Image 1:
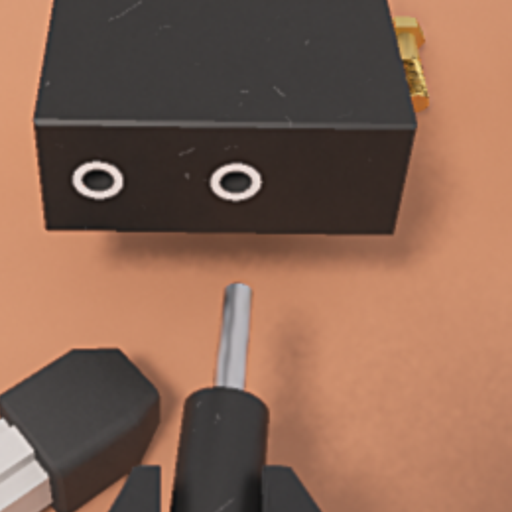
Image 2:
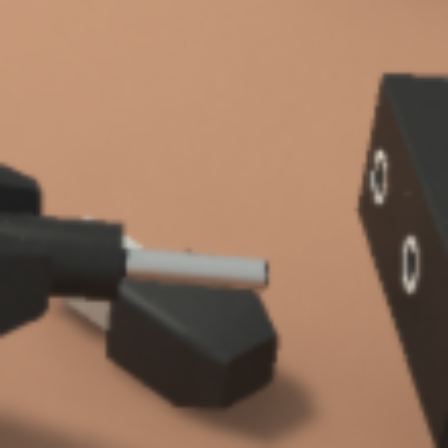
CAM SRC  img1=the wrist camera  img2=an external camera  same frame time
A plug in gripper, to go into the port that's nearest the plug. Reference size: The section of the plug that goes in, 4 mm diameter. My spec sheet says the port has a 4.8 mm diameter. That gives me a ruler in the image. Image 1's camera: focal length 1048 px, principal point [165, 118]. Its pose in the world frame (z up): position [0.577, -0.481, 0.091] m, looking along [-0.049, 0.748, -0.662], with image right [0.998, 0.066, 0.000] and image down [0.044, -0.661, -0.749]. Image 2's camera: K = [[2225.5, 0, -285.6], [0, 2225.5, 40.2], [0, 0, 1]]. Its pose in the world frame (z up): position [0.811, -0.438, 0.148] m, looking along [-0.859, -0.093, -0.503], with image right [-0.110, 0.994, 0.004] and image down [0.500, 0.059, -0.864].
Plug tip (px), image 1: [238, 289]
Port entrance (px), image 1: [235, 182]
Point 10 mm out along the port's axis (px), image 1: [238, 235]
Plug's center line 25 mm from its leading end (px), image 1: [220, 465]
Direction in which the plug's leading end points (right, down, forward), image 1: [0.13, -0.67, 0.73]
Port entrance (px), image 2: [410, 264]
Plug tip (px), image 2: [268, 275]
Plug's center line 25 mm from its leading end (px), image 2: [65, 257]
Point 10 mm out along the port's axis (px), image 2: [328, 261]
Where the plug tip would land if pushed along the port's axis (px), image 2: [407, 281]
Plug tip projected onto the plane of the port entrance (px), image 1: [234, 195]
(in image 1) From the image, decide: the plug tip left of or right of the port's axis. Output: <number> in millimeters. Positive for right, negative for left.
0
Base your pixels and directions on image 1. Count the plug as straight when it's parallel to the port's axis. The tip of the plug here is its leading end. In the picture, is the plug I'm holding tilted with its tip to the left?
No
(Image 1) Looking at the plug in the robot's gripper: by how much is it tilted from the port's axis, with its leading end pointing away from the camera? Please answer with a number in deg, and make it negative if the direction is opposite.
-1
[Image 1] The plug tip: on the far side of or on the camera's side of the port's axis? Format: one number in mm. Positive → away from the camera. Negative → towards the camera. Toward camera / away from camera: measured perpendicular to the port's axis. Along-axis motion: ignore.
+3
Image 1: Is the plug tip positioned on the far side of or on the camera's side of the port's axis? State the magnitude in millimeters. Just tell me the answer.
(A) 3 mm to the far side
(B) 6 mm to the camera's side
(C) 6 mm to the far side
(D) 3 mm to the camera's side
A
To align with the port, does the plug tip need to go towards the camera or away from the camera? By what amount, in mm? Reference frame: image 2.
Towards, 2 mm
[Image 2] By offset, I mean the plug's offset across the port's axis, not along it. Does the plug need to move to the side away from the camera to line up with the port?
No
